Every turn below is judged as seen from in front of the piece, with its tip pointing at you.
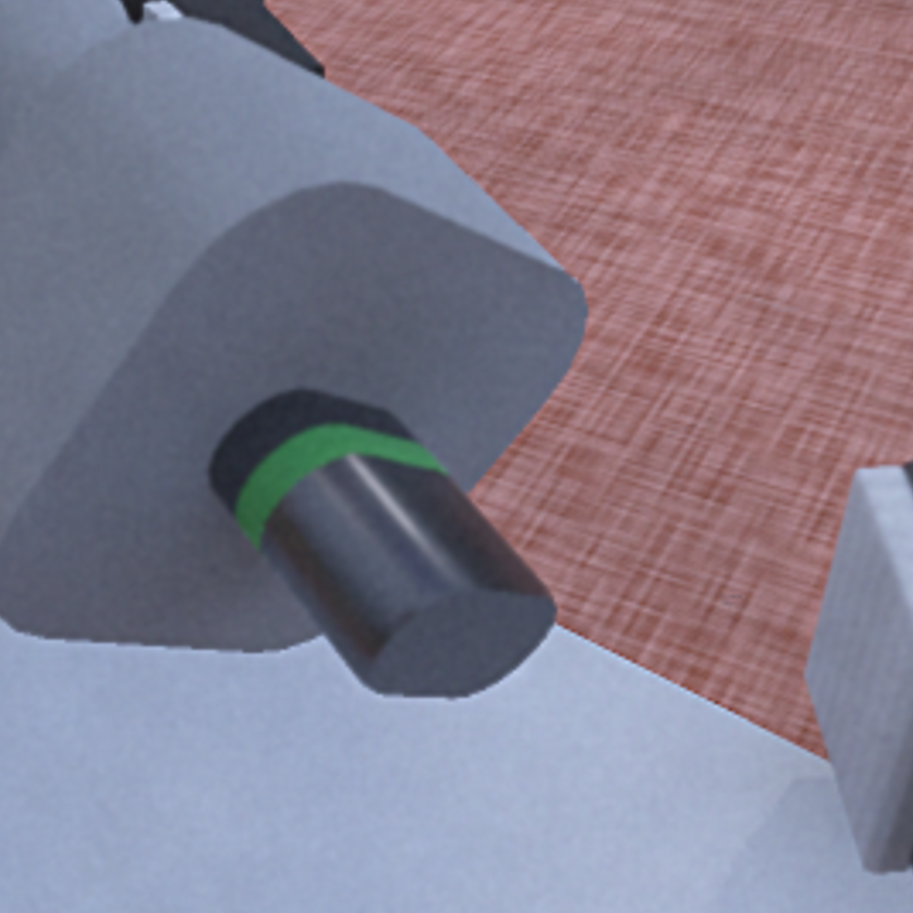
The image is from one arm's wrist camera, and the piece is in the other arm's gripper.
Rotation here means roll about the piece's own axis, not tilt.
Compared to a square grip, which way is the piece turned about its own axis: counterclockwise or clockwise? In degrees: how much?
clockwise, 29°
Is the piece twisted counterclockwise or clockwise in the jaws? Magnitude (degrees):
clockwise, 29°
